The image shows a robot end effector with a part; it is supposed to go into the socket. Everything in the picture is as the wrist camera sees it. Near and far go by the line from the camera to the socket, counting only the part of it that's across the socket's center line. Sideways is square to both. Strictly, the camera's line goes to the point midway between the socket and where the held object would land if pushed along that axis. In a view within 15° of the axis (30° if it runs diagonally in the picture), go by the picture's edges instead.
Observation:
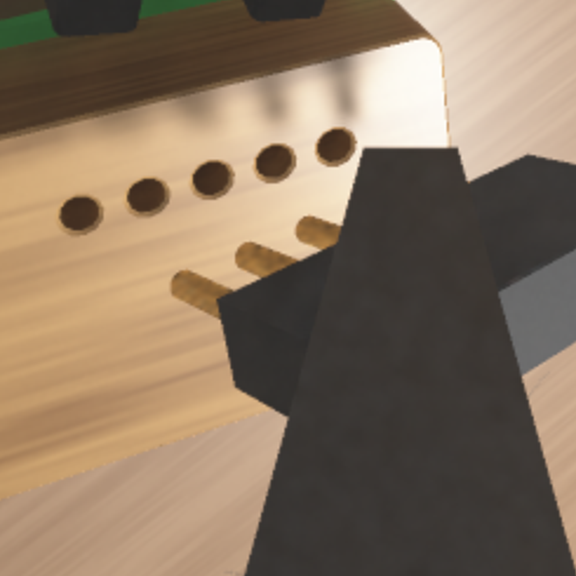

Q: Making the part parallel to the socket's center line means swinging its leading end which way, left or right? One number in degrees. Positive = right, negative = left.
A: 23

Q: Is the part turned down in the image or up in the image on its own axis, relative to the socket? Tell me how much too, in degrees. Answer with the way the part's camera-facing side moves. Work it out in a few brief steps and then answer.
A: Across its leading end, its midline runs from (304, 216) to (309, 242)
Matched to the socket, that would run from (303, 216) to (309, 241)
So it's rolled about 2° up in the image
Answer: up, 2°

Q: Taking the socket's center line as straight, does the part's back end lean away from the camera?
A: no
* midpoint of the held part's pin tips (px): (306, 229)
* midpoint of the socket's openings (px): (212, 179)
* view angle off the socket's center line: 31°
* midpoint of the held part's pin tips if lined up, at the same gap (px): (243, 246)
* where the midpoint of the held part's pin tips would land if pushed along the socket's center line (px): (270, 165)
